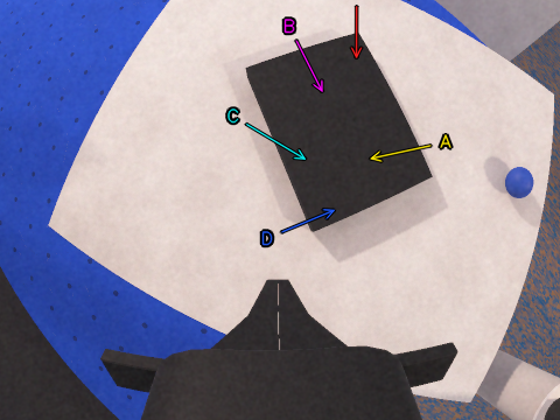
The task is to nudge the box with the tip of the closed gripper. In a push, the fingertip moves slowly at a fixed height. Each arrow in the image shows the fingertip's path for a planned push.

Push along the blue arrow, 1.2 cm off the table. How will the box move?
It slides, and turns counterclockwise by about 15° (seen from above).
